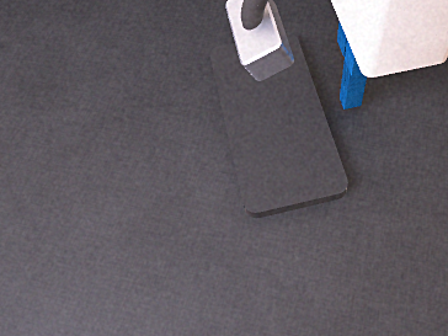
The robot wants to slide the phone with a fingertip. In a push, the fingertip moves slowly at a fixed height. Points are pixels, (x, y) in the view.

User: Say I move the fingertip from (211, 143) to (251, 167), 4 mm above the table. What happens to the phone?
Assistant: It slides, and turns counterclockwise by about 15° (seen from above).
